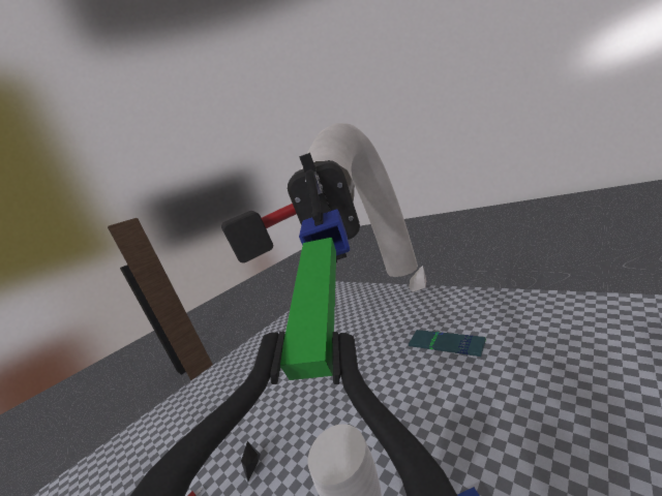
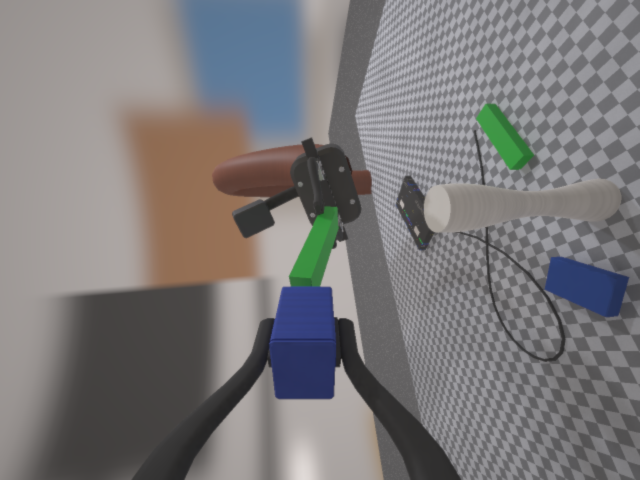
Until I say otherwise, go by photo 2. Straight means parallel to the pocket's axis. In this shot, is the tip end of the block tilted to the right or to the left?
It's tilted to the left.
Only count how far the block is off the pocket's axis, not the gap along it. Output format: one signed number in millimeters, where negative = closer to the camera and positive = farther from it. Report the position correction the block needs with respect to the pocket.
1.7
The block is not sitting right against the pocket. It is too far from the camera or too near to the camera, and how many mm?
Too near to the camera, by 1.7 mm.
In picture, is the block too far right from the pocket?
No
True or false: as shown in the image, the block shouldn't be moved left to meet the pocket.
True
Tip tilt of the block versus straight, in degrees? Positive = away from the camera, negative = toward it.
+9°
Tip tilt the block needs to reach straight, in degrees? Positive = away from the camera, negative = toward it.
-9°
